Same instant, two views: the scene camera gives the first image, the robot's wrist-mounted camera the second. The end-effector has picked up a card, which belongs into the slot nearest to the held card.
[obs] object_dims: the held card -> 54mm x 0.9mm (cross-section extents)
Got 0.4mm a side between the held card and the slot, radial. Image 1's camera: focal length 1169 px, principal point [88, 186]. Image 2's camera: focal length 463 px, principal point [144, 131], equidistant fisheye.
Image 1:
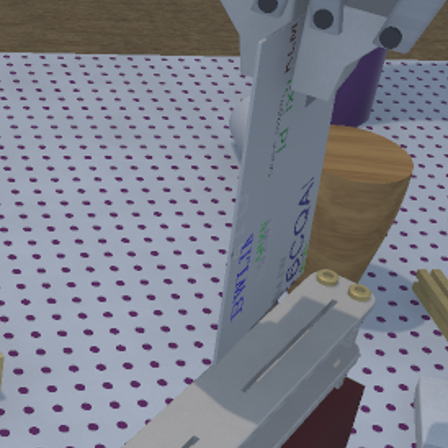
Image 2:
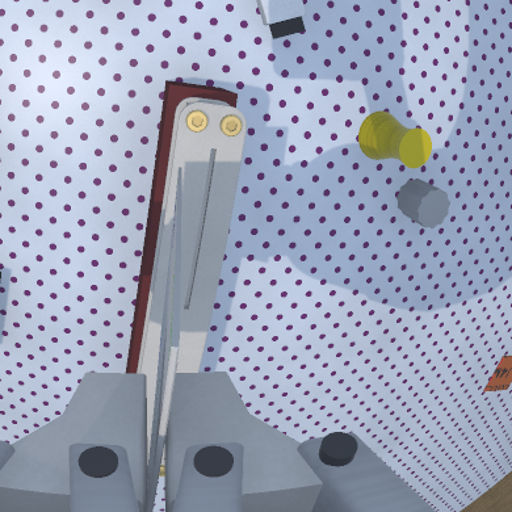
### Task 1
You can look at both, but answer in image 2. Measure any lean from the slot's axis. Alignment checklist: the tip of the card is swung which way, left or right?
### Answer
right
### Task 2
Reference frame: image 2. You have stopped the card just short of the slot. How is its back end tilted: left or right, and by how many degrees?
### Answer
Left, 3.8°
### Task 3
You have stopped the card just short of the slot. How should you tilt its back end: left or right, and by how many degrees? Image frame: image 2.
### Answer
Right, 3.8°
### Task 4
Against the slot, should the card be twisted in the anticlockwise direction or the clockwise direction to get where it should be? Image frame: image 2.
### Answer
clockwise
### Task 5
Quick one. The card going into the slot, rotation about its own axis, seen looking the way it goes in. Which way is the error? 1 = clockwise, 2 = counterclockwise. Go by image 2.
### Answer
2
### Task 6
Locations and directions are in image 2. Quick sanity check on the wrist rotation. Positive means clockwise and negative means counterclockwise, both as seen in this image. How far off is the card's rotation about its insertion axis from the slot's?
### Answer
-2.7°
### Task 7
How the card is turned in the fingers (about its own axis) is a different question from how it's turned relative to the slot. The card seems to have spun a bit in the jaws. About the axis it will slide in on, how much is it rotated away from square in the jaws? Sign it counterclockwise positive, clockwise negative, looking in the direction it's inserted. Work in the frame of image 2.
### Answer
-5.3°
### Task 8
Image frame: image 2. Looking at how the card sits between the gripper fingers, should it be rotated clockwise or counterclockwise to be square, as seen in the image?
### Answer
Counterclockwise
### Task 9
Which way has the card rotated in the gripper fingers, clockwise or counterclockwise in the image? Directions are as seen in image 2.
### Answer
Clockwise
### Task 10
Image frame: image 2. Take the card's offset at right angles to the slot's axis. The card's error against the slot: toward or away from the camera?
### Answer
Away
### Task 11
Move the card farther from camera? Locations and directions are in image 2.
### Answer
No
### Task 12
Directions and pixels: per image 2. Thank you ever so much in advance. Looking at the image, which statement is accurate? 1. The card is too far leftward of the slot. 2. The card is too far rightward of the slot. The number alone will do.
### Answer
1
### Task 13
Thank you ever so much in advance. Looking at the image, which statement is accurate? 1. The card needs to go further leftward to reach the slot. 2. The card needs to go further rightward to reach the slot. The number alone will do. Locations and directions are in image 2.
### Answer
2
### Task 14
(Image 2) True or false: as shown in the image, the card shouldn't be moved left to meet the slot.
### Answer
True
